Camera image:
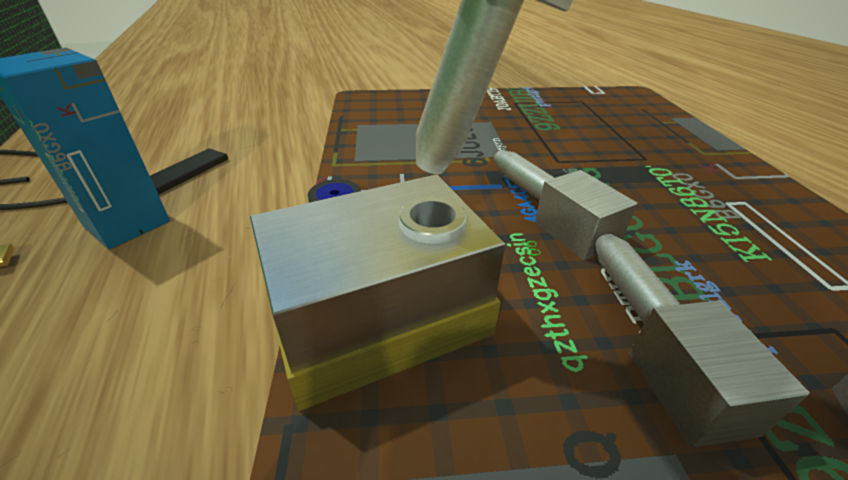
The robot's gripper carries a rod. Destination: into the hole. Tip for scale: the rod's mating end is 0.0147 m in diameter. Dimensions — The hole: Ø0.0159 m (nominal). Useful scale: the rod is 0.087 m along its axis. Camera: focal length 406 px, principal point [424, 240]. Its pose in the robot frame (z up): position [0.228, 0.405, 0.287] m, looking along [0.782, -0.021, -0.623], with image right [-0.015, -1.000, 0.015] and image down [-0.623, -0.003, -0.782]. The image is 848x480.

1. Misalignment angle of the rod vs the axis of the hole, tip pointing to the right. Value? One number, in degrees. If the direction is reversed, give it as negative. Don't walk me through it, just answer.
-18

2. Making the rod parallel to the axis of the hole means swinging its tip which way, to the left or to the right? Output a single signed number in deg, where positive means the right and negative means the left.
18

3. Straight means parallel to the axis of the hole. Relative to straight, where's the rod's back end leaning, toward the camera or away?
It's leaning away from the camera.

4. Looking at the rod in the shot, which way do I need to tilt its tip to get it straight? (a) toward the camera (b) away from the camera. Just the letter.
b

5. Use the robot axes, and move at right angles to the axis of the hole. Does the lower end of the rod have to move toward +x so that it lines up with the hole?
yes

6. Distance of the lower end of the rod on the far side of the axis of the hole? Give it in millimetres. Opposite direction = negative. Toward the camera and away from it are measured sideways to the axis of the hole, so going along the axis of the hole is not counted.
-2

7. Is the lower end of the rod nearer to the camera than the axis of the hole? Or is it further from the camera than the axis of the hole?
nearer

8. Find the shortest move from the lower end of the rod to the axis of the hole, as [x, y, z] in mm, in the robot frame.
[1.5, -1.6, 0.0]

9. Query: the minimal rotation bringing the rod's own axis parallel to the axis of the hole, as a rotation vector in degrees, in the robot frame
[-18, -4, 0]

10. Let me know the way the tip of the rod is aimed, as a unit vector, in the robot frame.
[-0.07, 0.31, -0.95]
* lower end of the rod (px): [429, 166]
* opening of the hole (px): [432, 213]
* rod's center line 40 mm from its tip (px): [480, 31]
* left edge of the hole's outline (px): [409, 213]
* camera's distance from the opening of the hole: 14.0 cm
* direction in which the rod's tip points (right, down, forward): [-0.32, 0.78, 0.53]
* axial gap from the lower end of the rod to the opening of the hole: 19 mm
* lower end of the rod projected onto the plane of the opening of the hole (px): [428, 216]
